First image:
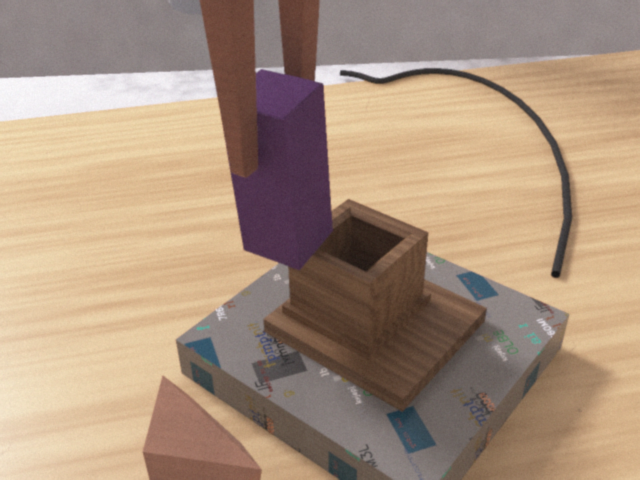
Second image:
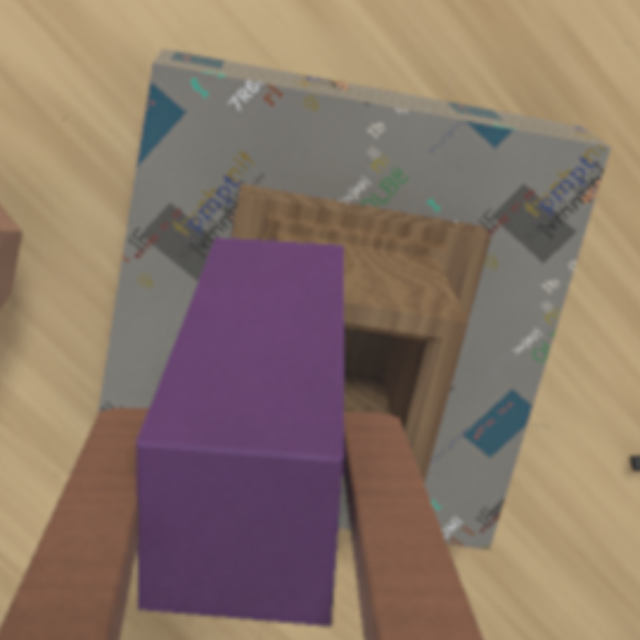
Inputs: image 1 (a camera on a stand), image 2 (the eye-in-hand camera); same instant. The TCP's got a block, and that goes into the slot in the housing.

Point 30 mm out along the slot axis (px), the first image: (359, 155)
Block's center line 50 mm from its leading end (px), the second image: (240, 515)
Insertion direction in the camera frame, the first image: [0.02, 0.81, 0.59]
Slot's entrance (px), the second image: (353, 392)
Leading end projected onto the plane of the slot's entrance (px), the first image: (288, 243)
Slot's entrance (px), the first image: (358, 237)
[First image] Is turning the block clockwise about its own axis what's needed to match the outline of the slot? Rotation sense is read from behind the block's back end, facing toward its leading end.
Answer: Yes
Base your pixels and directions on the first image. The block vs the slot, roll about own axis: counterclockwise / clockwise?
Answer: Counterclockwise
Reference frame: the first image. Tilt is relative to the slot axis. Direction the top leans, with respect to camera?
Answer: Toward the camera.
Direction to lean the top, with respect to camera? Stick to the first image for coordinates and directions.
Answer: Away from the camera.
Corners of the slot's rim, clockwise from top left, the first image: (310, 241), (351, 210), (405, 233), (365, 267)
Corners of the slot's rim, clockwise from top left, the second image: (304, 325), (429, 346), (401, 456), (279, 437)
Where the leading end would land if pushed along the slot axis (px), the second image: (276, 295)
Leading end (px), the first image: (288, 241)
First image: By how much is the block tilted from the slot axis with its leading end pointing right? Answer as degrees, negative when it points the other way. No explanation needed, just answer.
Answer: 3
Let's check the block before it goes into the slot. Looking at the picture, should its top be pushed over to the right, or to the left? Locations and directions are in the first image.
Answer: Right
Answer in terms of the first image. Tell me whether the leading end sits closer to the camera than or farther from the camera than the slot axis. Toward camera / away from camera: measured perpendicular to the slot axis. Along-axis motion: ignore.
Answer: Closer
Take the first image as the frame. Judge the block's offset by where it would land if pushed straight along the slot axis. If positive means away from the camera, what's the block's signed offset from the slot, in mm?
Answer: -3 mm
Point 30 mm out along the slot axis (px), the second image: (376, 518)
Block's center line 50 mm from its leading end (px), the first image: (272, 103)
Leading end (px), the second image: (277, 298)
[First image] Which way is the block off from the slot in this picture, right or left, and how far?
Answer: Left, 22 mm
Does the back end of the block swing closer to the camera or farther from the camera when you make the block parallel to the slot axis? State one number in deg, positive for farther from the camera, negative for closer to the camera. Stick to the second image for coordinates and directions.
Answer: 1
